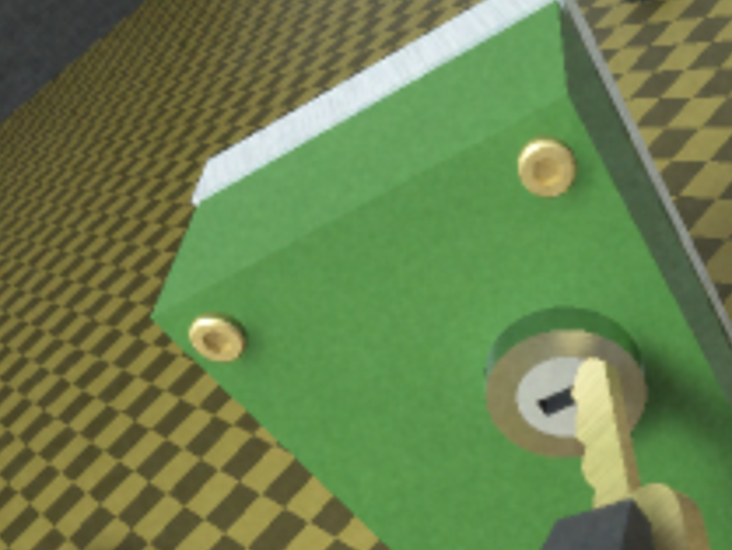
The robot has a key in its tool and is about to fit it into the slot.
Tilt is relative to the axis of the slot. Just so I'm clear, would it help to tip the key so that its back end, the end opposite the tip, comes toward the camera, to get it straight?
Yes
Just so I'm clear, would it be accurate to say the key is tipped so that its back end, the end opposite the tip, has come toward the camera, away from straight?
No
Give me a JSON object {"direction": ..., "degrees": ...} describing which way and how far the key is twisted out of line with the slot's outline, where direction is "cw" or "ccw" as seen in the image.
{"direction": "ccw", "degrees": 25}
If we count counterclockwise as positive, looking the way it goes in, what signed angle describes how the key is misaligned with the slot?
25°
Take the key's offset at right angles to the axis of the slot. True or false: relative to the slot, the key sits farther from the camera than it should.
False
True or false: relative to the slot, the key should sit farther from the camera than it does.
True
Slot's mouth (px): [566, 398]
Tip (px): [590, 367]
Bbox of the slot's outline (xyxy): [535, 378, 597, 416]
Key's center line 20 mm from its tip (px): [611, 484]
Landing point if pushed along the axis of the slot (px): [589, 357]
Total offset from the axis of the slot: 6.8 mm
